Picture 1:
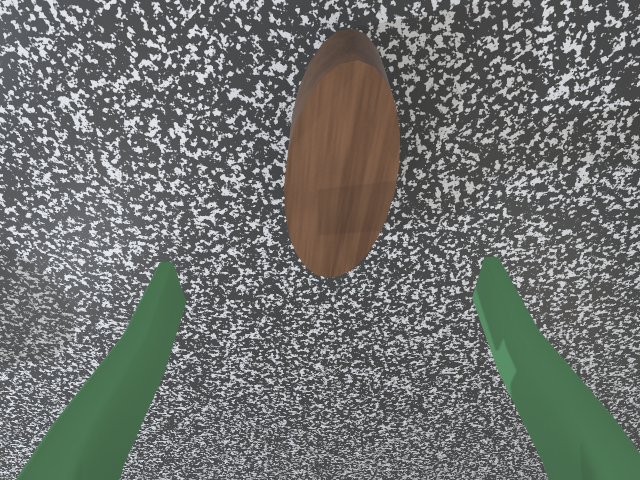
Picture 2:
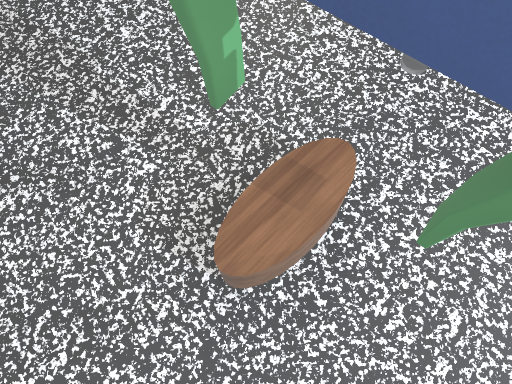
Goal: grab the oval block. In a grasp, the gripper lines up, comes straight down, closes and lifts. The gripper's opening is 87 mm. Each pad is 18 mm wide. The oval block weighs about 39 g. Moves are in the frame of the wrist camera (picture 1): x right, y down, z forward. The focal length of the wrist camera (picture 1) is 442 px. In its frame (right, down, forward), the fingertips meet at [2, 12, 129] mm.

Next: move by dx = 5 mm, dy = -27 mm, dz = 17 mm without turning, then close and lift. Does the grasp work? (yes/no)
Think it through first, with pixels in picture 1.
Open fingertips: [210, 196] and [474, 191]
Their height above the table: 26 mm
Way in: clear.
The fingers overlap it by 3 mm from their tips.
Width at the pads: 35 mm
Once gripped, the pads press on it head-on.
Weight: about 39 g
Center of mass: [338, 165], 4 mm horizontally from the middle of where it's gripped
The pads can hold that.
Answer: yes
